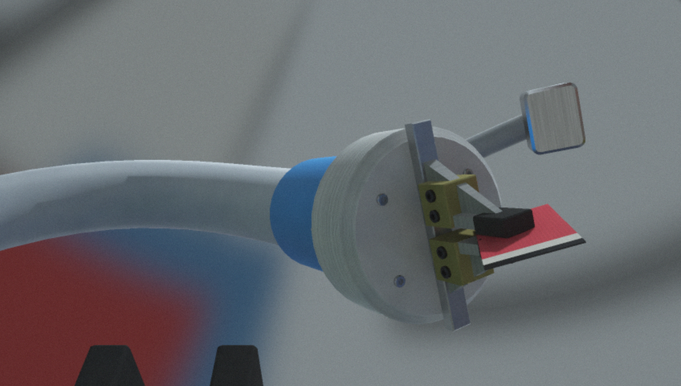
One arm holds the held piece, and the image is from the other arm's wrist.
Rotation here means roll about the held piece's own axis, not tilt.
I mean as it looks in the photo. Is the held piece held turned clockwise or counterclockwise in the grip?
counterclockwise
